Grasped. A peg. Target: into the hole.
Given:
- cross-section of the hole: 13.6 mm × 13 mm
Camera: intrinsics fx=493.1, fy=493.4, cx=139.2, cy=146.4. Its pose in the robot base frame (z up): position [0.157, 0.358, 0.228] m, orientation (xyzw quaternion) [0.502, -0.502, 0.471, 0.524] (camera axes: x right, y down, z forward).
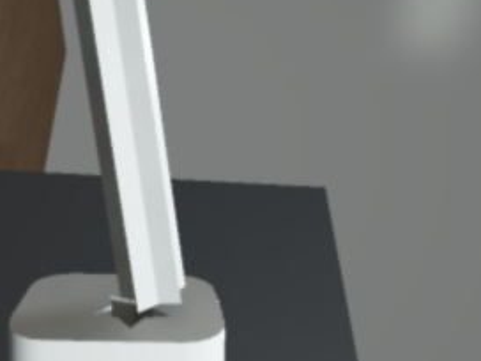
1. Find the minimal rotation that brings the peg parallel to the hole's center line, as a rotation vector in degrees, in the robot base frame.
[0, -9, -1]
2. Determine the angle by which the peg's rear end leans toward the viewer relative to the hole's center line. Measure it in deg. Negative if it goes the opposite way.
1
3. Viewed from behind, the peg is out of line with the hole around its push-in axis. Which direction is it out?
Clockwise
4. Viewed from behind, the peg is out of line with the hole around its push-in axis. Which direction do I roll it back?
Counterclockwise
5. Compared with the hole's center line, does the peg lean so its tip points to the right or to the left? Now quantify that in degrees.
9° right
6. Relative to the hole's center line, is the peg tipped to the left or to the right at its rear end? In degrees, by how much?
9° left
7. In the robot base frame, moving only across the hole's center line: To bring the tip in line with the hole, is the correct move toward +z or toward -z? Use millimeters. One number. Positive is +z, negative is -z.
-4.1
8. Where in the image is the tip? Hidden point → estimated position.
(154, 295)
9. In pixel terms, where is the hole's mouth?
(131, 309)
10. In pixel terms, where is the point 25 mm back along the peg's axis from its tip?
(133, 157)
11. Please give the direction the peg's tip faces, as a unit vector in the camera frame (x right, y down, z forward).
[0.15, 0.98, 0.11]
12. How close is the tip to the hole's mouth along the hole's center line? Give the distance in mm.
2.5 mm
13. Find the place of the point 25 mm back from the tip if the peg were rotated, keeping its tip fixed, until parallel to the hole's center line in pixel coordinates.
(156, 155)
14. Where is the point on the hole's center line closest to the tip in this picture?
(131, 295)
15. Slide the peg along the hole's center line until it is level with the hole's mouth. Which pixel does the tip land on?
(154, 309)
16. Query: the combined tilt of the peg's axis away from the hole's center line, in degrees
9
